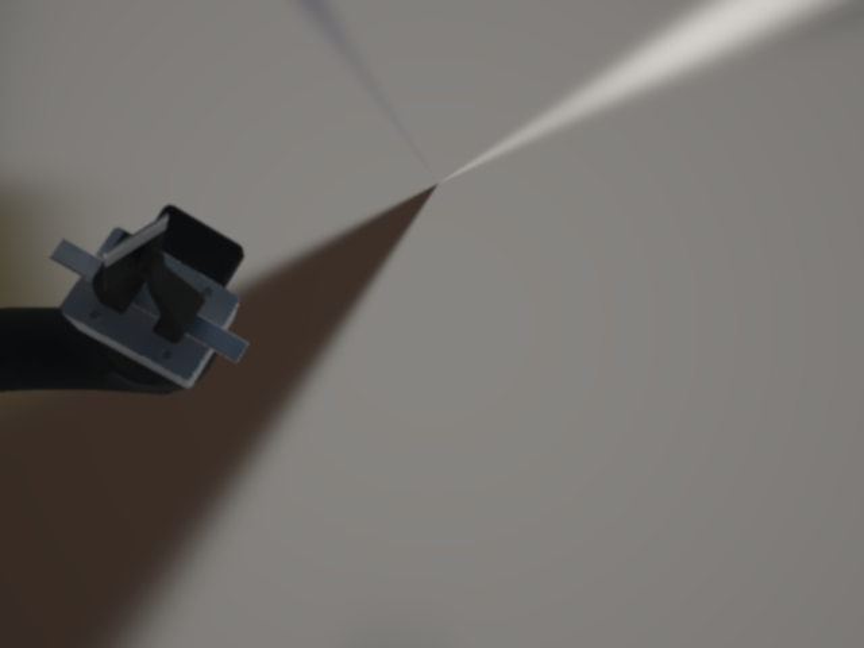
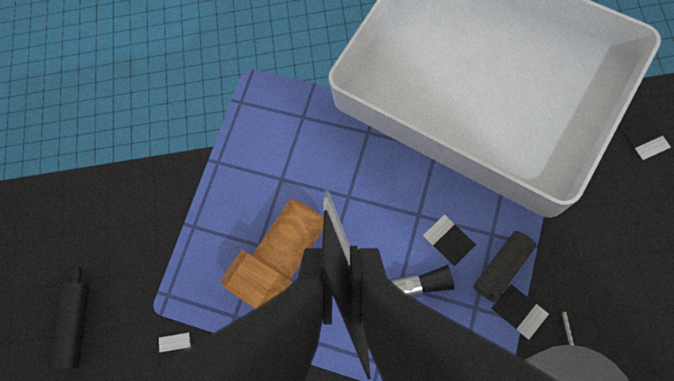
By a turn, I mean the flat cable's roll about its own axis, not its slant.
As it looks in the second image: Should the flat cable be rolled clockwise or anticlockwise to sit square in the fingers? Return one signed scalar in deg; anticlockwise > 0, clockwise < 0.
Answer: -19.5
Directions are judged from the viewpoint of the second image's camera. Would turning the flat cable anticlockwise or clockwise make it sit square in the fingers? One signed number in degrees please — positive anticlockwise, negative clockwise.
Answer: -19.5
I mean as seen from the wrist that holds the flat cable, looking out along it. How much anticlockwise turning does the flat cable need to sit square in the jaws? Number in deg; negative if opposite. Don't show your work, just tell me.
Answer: -19.5
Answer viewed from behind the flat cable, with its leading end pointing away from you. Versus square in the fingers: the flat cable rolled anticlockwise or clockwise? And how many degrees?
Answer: 19.5 deg anticlockwise
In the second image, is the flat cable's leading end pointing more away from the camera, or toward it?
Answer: Away
